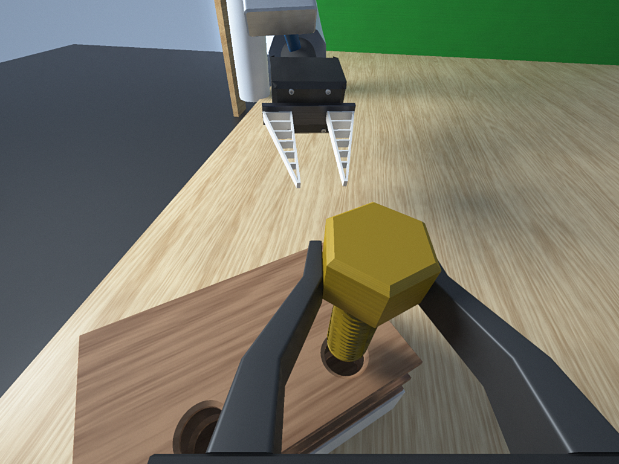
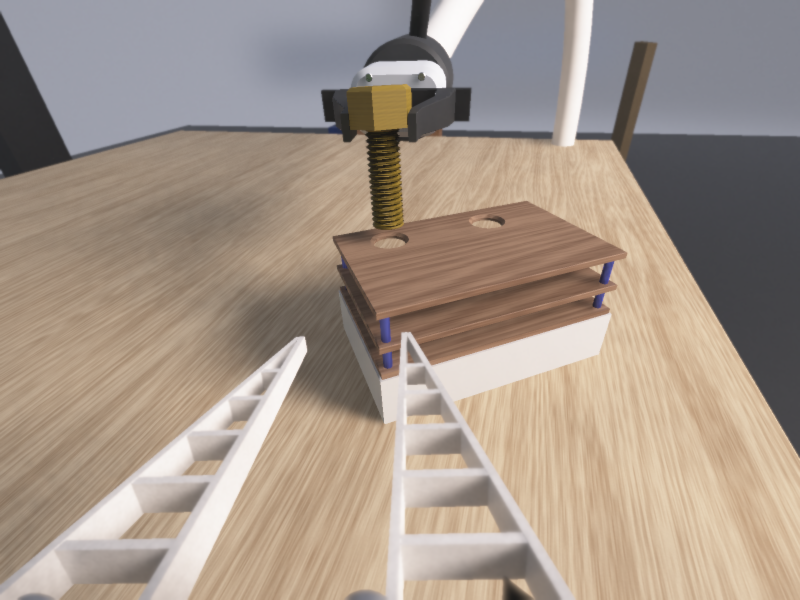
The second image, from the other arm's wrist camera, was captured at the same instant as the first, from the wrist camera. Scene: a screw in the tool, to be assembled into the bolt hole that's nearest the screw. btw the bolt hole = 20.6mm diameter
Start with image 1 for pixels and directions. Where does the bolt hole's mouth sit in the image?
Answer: (344, 353)

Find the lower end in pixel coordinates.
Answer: (346, 341)

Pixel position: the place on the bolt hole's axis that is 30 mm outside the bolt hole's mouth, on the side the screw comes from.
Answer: (351, 323)

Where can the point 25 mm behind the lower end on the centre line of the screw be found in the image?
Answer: (354, 318)

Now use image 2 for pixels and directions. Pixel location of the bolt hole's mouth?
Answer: (389, 239)

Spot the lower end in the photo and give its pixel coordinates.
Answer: (388, 225)

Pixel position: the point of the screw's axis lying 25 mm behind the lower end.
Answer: (385, 184)

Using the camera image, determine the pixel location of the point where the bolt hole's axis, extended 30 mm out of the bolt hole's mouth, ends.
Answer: (386, 193)

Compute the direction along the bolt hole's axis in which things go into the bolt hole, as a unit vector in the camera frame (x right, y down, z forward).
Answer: [0.04, 0.83, 0.55]

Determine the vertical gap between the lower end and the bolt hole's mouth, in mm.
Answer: 10.5

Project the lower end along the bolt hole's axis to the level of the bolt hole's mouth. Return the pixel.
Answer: (389, 240)

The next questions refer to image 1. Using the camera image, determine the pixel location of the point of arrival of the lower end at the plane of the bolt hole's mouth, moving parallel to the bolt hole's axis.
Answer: (344, 351)

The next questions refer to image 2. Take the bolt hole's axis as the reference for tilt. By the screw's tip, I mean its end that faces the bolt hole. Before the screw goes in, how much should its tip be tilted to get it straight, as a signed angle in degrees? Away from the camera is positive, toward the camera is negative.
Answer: +4°

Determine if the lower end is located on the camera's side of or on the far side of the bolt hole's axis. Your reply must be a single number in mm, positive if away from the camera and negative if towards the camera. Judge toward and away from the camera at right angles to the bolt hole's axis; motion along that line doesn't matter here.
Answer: -1.2

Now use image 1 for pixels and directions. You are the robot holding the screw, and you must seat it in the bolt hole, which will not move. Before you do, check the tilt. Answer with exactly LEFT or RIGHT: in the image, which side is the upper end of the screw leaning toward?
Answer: RIGHT

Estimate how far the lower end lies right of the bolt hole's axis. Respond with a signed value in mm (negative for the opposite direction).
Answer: -0.4
